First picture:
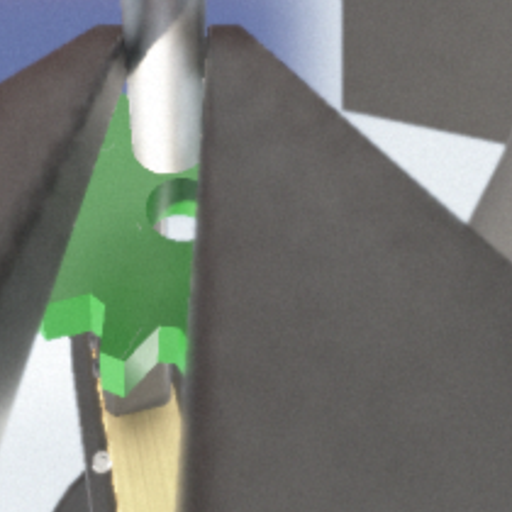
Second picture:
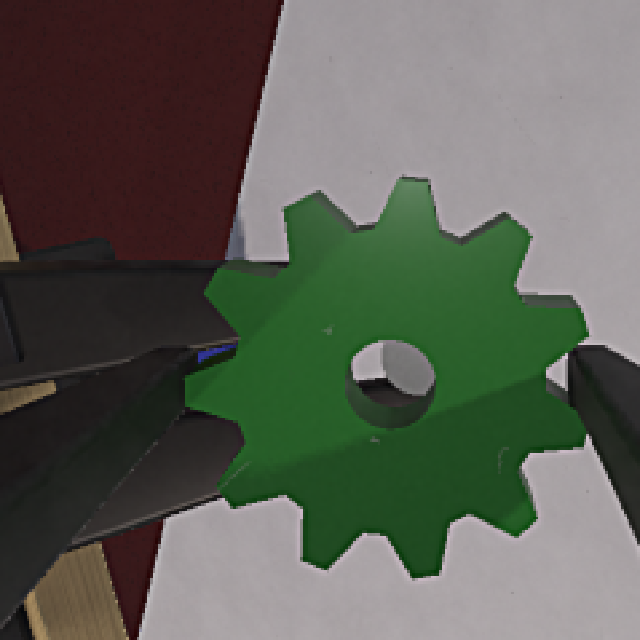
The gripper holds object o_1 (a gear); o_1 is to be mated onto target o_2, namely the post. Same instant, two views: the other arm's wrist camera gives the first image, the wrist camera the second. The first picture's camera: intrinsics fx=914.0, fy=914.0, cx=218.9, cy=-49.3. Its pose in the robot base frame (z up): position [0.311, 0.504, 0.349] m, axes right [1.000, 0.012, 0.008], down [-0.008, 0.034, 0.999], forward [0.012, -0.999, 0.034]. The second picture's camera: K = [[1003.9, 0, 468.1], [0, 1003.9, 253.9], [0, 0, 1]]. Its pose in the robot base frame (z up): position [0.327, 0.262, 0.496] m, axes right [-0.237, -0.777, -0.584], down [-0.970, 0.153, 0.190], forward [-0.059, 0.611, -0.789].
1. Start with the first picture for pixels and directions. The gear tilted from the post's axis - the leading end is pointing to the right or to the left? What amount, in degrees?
Right, 4 deg
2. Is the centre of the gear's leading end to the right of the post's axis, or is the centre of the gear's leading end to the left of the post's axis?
Right
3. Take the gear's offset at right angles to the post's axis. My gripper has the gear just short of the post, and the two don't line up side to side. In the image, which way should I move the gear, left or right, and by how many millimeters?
Left, 1.5 mm
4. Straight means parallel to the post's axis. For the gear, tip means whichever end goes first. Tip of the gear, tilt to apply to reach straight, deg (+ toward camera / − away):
-4°
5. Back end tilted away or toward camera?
away
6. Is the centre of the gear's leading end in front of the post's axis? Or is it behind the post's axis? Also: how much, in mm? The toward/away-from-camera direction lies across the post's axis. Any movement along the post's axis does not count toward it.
In front, 1.8 mm
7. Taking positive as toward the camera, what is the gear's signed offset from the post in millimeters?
+1.8 mm
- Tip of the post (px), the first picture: (170, 144)
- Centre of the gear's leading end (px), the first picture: (182, 208)
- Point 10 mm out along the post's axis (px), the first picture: (172, 187)
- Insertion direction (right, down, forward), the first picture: [0.00, -0.81, -0.58]
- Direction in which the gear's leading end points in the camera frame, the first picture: [0.07, -0.77, -0.63]
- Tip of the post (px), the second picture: (418, 357)
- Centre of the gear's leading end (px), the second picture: (394, 365)
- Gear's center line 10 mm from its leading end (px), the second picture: (390, 383)
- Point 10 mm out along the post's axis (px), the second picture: (411, 370)
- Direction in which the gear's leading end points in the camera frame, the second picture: [-0.02, -0.12, 0.99]
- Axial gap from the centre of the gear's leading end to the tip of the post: 13.1 mm
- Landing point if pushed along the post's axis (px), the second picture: (405, 350)
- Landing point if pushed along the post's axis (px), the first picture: (180, 152)
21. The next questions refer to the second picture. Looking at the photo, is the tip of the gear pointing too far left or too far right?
It's pointing too far left.
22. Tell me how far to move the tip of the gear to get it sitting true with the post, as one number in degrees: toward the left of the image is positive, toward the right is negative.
-4°
